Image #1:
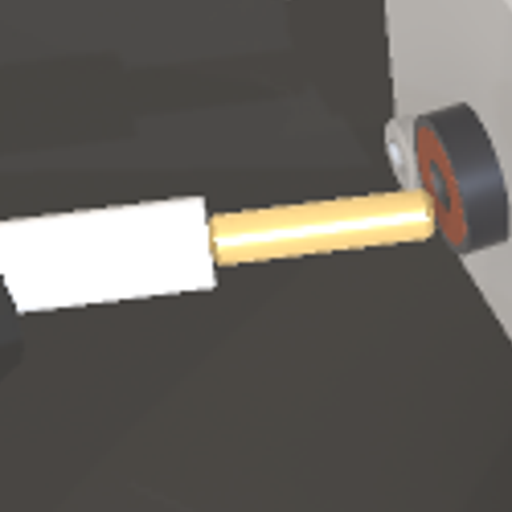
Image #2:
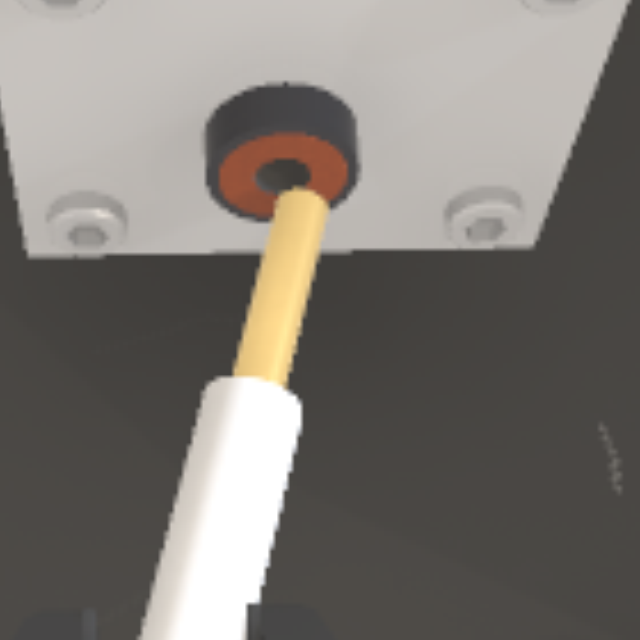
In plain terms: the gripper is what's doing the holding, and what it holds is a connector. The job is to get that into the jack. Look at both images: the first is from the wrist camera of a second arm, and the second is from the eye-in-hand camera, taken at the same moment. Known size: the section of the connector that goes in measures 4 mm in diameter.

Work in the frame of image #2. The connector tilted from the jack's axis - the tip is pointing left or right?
right

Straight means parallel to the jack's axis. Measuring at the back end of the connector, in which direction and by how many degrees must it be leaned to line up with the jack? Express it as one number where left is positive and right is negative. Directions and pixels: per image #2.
-15°

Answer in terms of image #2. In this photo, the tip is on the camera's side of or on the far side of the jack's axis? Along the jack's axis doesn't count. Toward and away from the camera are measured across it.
far side

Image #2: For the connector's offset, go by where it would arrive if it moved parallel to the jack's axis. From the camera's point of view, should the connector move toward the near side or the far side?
Toward the near side.

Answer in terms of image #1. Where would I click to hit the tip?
(432,212)

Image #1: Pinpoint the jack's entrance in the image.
(440,185)

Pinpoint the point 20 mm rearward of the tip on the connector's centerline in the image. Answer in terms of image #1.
(184,244)

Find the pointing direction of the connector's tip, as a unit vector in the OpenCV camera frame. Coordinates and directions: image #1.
[0.99, -0.13, 0.07]

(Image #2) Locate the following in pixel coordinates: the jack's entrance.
(282,176)

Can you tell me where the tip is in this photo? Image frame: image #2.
(304,200)

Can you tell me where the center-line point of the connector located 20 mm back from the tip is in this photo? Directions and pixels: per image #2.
(247,427)

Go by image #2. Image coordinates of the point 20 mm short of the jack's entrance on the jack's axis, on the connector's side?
(297,410)

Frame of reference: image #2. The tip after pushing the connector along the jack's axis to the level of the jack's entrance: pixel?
(303,184)

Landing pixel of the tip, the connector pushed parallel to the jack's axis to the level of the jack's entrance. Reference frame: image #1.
(449,207)
